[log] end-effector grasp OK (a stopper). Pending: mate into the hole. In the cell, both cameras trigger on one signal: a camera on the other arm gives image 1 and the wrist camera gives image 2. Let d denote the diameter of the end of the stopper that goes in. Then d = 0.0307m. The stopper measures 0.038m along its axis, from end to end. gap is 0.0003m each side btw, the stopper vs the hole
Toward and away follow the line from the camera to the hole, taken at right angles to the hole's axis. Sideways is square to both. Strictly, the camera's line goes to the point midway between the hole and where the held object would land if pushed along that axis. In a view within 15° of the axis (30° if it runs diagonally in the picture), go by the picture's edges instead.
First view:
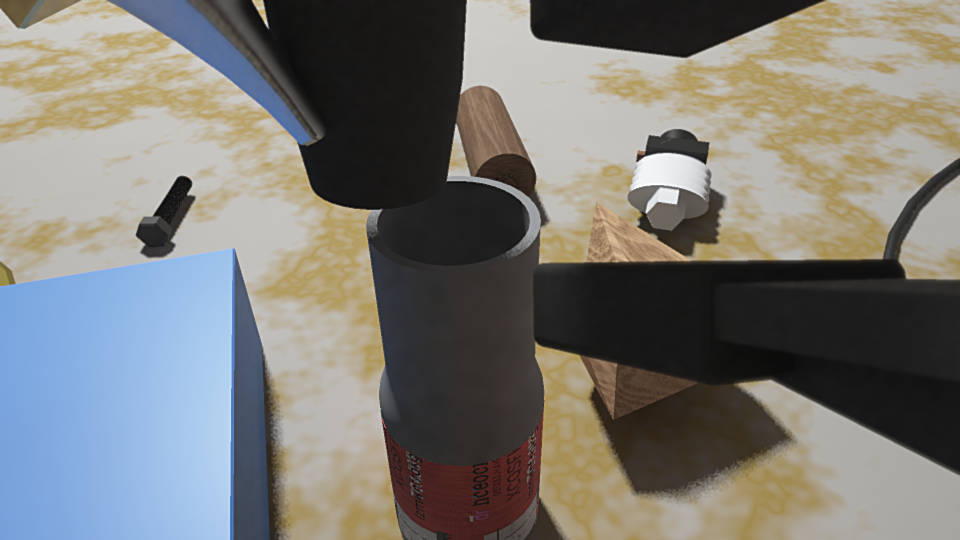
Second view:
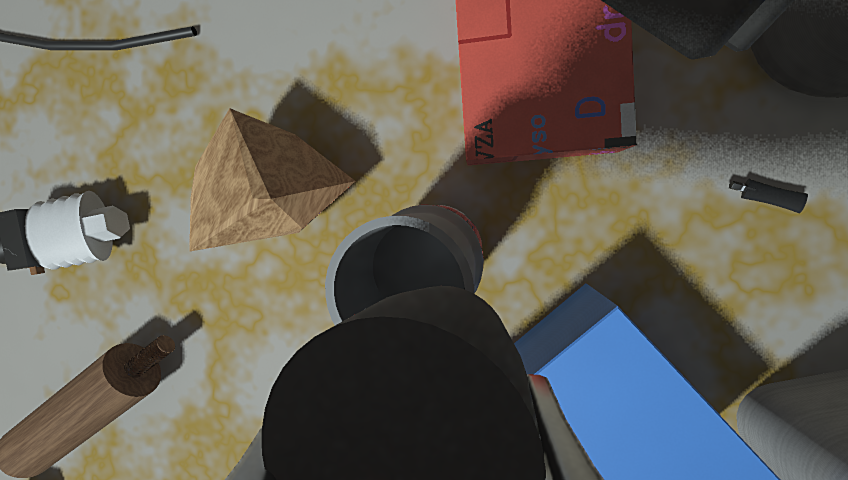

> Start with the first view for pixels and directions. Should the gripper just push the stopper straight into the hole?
Not yet. Swing the stopper's rear end 2° left and 4° to the near side, pivoting on its leading end. Move the stopper 14 mm right and 6 mm to the far side. Then push it straight in.
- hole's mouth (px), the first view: (453, 219)
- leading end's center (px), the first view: (379, 177)
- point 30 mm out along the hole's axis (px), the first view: (446, 78)
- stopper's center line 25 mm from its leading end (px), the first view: (369, 39)
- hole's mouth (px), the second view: (397, 291)
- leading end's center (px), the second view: (445, 348)
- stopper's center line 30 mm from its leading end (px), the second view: (409, 425)
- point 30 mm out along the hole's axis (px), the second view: (363, 328)
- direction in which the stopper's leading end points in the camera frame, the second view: [0.22, -0.07, 0.97]
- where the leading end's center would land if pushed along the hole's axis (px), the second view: (450, 327)
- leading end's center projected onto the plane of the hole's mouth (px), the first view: (387, 240)
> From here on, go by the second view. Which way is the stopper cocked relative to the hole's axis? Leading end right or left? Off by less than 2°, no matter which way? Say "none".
right
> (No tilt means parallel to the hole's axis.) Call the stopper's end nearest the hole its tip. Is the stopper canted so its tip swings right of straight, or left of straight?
Right
